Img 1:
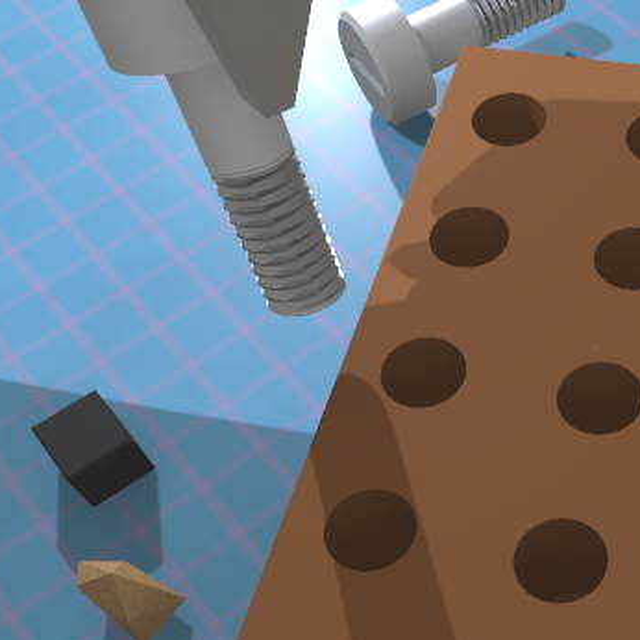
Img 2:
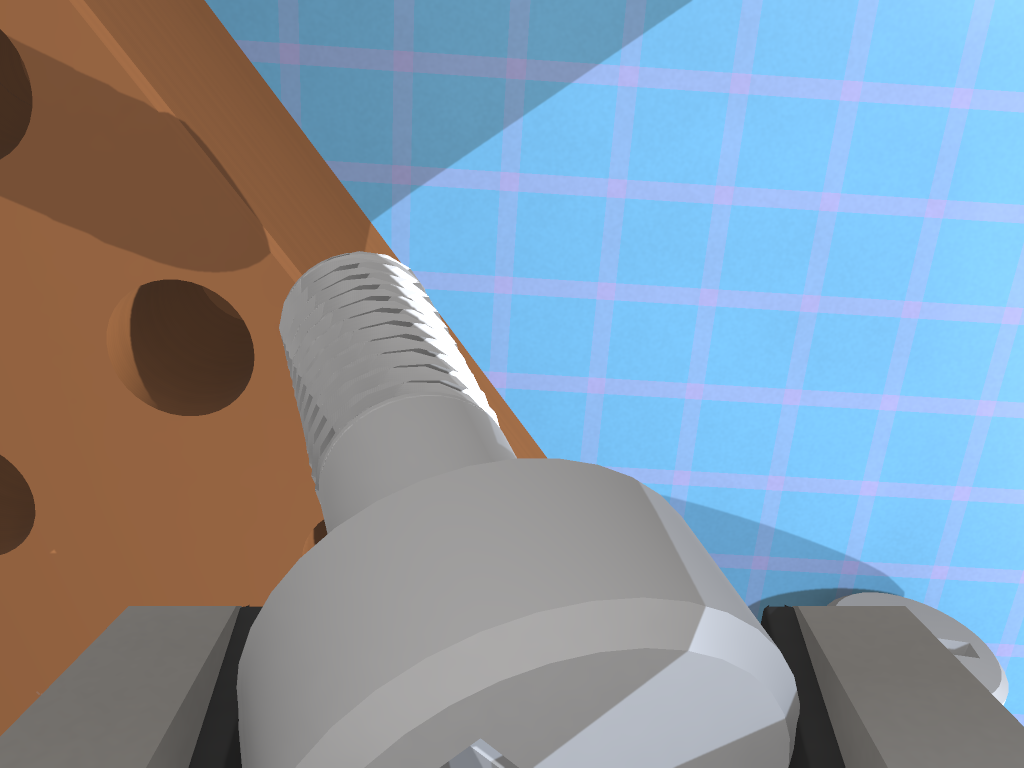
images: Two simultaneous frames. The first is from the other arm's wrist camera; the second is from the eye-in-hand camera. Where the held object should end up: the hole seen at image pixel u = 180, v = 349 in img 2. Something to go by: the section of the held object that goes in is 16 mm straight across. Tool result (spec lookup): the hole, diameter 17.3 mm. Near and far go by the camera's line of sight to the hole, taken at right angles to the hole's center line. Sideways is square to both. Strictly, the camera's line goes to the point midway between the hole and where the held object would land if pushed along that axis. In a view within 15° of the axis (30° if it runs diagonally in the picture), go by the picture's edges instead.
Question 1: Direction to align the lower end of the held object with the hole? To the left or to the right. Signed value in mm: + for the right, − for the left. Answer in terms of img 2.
-22.7
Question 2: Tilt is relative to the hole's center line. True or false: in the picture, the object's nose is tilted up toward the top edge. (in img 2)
True
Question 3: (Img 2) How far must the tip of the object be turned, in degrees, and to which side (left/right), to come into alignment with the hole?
18 degrees, right
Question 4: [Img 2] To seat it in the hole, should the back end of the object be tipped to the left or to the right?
left
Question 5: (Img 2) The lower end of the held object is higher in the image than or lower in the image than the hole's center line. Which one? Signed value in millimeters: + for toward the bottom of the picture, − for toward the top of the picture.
-7.6
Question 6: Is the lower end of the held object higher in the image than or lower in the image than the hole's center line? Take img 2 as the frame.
higher
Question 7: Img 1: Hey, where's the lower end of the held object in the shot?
[308, 295]
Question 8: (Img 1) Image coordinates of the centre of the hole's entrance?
[423, 371]
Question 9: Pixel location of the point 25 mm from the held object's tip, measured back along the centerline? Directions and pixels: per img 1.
[257, 173]
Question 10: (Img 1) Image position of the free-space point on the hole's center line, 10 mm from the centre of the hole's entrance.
[413, 340]
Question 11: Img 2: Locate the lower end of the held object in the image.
[355, 319]
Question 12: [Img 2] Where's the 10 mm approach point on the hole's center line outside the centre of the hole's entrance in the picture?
[150, 383]
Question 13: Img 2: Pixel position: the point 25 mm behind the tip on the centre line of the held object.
[407, 453]
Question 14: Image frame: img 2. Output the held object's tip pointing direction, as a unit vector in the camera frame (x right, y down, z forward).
[-0.31, -0.50, 0.81]
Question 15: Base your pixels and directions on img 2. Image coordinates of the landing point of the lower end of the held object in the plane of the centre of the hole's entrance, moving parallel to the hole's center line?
[370, 288]
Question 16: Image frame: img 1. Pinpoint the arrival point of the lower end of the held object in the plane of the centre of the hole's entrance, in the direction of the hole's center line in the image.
[323, 330]
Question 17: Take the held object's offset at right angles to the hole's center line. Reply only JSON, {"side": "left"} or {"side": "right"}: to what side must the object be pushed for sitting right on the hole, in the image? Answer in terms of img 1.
{"side": "right"}
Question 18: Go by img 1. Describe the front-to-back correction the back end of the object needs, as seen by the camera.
Leaning toward the camera
